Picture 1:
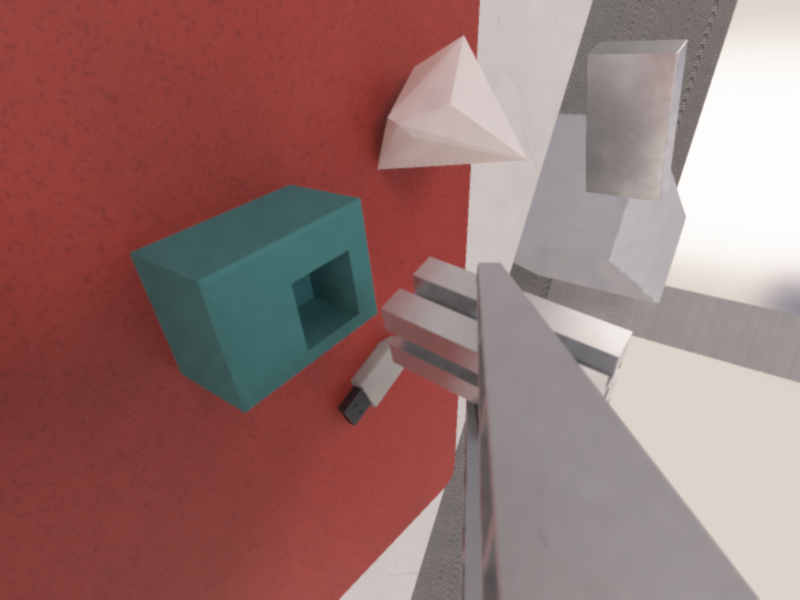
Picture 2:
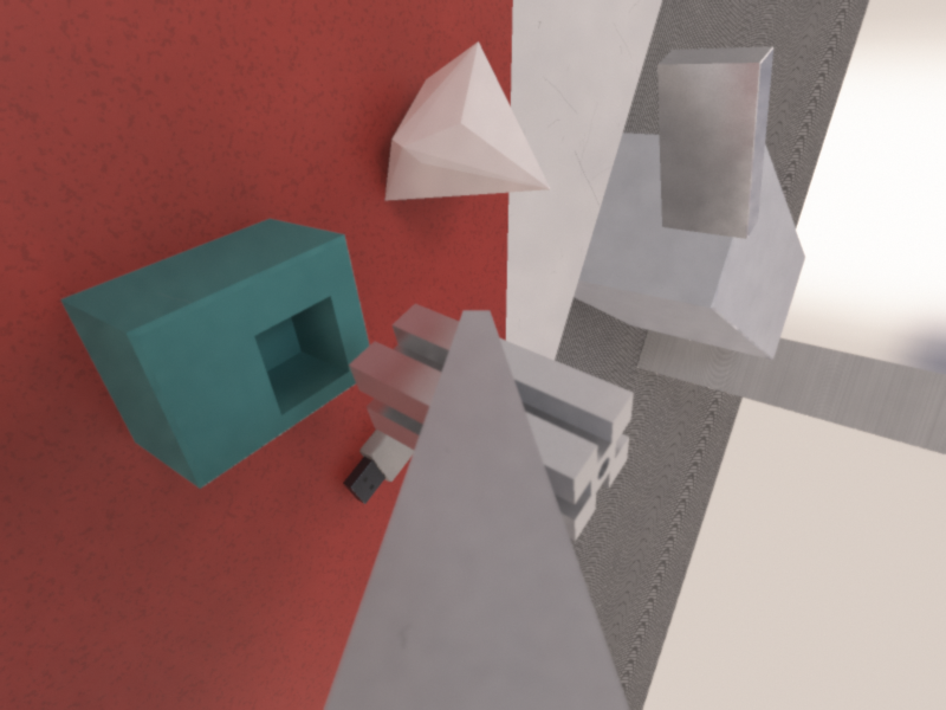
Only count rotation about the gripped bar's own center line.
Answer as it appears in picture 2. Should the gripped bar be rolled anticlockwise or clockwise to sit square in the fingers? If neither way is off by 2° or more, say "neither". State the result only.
Clockwise
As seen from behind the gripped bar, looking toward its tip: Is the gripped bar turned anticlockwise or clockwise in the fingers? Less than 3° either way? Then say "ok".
Anticlockwise
